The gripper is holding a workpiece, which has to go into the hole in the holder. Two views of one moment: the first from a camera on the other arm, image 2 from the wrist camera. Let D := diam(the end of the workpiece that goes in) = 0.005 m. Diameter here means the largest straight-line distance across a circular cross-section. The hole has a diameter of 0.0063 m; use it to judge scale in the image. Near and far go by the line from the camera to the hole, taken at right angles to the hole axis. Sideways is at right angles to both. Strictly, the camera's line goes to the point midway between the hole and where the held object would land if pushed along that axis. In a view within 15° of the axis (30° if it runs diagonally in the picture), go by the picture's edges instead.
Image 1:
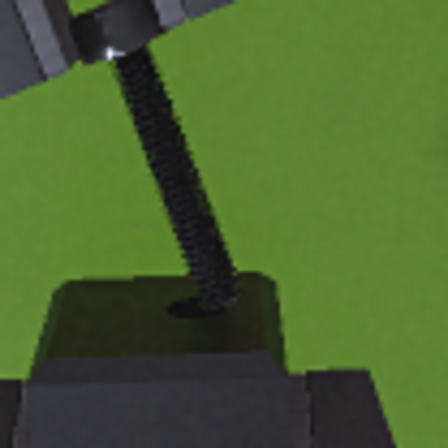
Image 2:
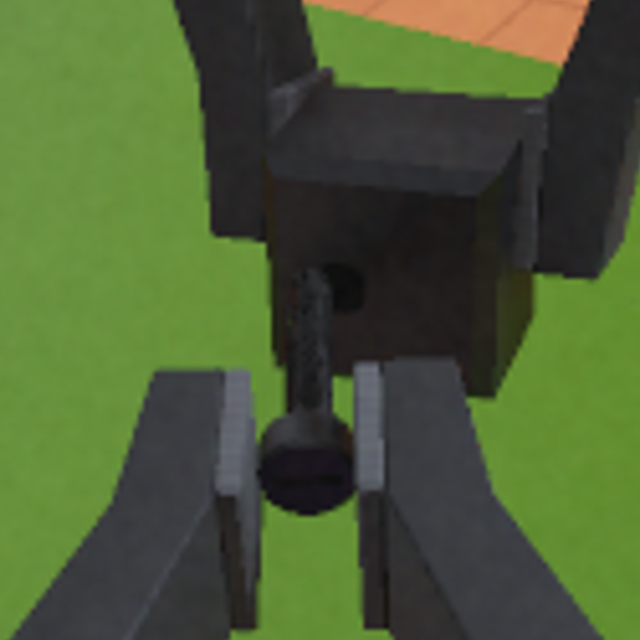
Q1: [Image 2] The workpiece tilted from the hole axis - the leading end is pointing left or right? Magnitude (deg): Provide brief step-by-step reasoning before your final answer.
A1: Leading end at (311, 286)
30 mm back along its center line: (307, 462)
If it were straight, that would be at (207, 433)
The difference has a component of 99.0 px right
At about 10.53 px/mm, that's 99.0 / 10.53 = 9.4 mm
Its tail end leans asin(9.4 / 30) = 18° that way, so its leading end points left
=> 18° left
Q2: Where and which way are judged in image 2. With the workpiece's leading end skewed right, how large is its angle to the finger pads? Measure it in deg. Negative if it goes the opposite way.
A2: 0
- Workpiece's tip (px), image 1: (223, 300)
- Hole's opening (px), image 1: (195, 308)
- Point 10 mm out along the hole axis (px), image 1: (192, 218)
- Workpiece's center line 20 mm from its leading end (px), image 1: (155, 122)
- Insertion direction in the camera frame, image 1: [0.09, 0.90, 0.43]
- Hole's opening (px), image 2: (339, 288)
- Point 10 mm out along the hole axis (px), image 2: (309, 333)
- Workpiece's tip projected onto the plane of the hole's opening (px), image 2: (313, 282)
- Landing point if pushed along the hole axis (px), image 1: (223, 308)
